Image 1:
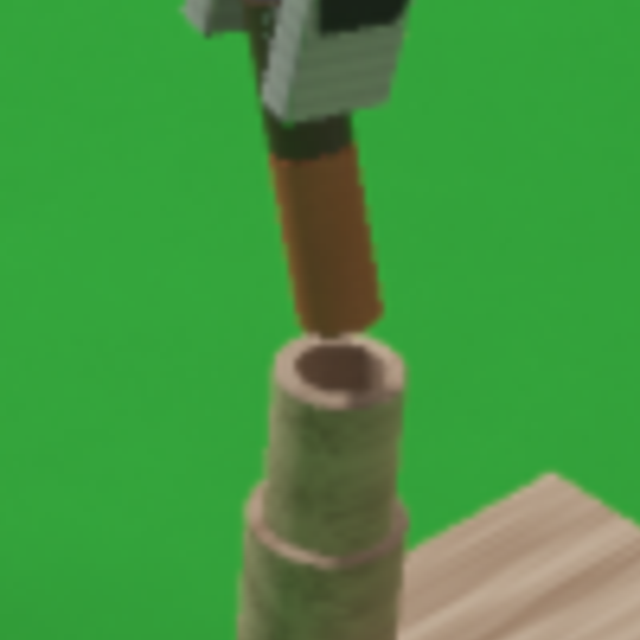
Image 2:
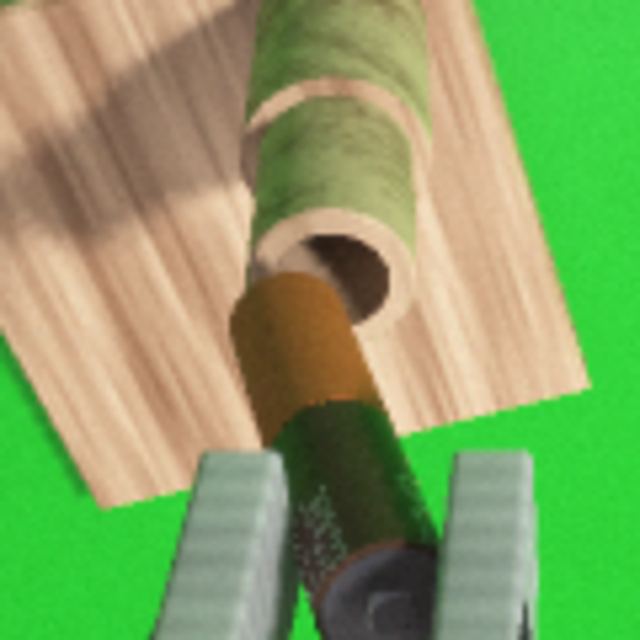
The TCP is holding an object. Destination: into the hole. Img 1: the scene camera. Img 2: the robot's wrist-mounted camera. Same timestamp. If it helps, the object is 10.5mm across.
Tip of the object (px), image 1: (341, 319)
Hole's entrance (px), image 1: (340, 368)
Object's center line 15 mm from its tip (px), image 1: (322, 208)
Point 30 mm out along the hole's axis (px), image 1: (359, 160)
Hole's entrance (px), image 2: (331, 282)
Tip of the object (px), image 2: (286, 321)
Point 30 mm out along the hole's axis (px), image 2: (322, 488)
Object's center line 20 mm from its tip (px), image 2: (326, 432)
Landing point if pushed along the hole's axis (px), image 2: (291, 258)
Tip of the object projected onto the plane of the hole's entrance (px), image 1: (335, 389)

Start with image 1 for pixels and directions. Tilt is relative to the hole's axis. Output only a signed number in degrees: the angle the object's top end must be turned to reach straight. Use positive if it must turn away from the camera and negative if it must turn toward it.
-6

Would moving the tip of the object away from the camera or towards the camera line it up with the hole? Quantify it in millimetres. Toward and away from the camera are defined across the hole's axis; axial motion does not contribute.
Away, 5 mm

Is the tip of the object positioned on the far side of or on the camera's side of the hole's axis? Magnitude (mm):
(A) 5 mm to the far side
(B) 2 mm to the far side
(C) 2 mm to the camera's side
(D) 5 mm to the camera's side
D

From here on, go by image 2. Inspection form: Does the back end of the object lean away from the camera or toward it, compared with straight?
The back end leans 9° toward the camera.
